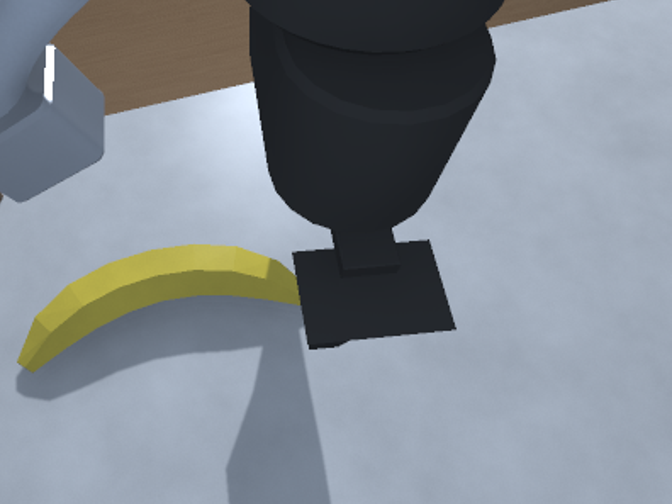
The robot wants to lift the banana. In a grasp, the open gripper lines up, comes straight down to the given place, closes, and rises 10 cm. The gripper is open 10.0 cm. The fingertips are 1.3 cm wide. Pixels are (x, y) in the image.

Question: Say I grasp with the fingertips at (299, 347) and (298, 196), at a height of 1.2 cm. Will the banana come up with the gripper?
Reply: No
